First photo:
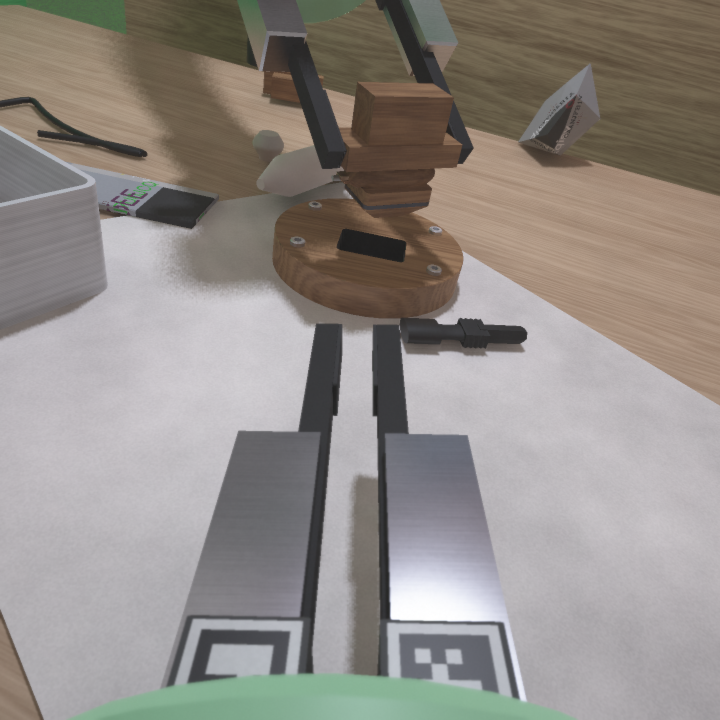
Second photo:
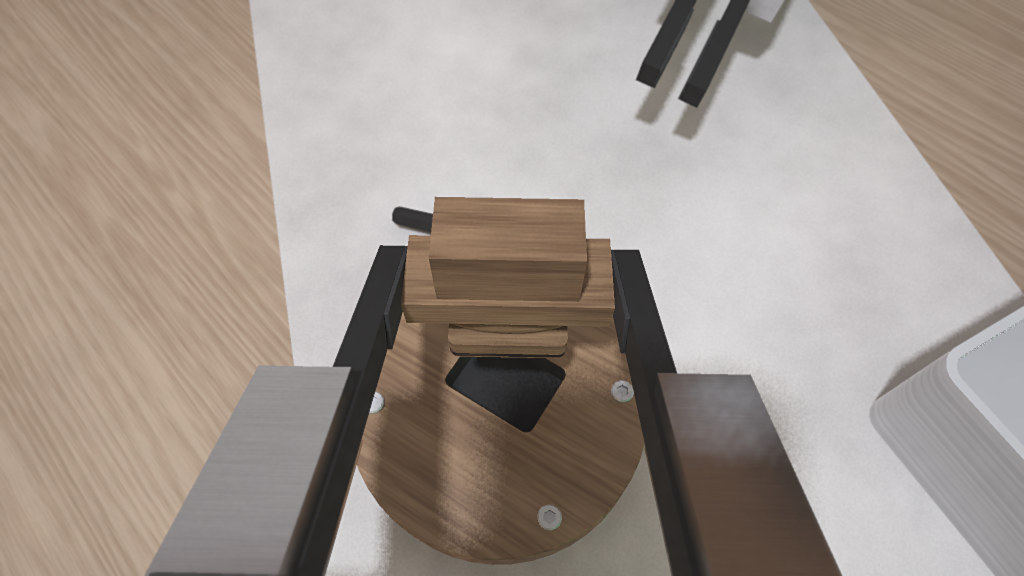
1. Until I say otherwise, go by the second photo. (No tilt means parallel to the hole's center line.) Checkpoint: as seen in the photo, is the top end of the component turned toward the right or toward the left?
right

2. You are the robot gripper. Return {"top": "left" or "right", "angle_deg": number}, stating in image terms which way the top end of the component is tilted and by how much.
{"top": "right", "angle_deg": 3}

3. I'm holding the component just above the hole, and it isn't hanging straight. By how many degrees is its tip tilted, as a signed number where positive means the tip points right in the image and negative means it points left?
-3°

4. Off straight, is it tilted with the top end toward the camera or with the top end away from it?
Top away

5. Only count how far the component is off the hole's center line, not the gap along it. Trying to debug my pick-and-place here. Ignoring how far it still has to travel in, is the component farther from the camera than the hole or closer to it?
Farther

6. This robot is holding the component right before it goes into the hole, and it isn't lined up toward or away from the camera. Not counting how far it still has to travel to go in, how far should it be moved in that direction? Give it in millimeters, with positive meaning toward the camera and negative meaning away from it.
+6.5 mm

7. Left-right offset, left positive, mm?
-2.6 mm

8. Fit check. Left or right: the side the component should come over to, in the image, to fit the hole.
Left

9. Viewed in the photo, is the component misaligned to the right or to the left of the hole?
Right

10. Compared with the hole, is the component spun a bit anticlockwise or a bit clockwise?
anticlockwise
